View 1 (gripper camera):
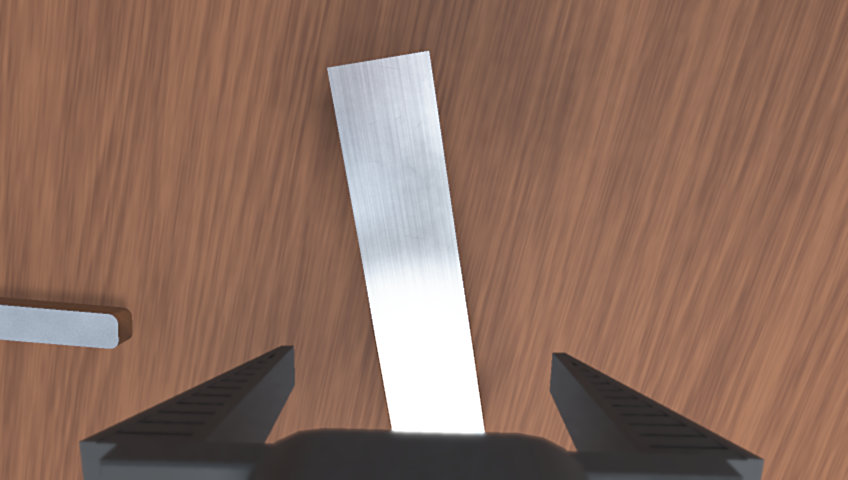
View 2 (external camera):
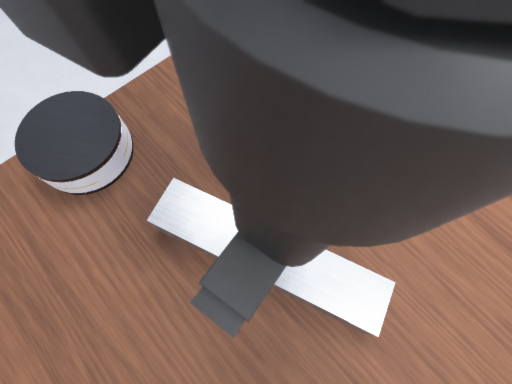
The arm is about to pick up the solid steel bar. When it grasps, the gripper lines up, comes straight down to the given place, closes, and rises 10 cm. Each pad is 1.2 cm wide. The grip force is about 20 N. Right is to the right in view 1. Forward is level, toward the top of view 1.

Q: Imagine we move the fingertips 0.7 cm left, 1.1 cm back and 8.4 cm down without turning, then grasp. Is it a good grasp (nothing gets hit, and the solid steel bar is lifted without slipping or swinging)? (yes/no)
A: no
